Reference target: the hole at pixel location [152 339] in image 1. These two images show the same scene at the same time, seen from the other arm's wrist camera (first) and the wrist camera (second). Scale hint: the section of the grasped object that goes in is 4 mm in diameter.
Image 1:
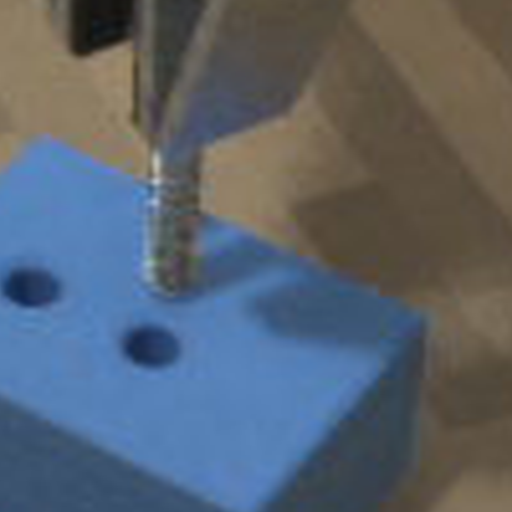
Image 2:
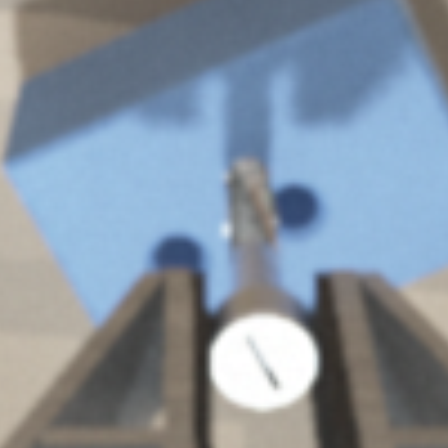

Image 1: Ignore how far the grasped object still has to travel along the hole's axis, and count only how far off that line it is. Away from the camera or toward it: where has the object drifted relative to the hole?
Away from it
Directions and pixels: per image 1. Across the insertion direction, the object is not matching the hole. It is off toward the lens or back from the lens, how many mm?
Back from the lens, 5 mm.
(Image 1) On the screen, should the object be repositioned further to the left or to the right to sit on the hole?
It should be repositioned further to the left.
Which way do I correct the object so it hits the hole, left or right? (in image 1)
left
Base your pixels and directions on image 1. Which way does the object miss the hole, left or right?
right
